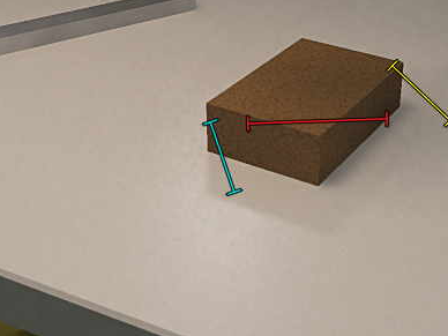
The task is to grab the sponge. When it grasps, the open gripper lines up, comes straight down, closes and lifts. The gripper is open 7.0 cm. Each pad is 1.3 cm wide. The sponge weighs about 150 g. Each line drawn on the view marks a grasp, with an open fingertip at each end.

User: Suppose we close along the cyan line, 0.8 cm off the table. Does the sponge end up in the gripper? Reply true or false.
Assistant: false
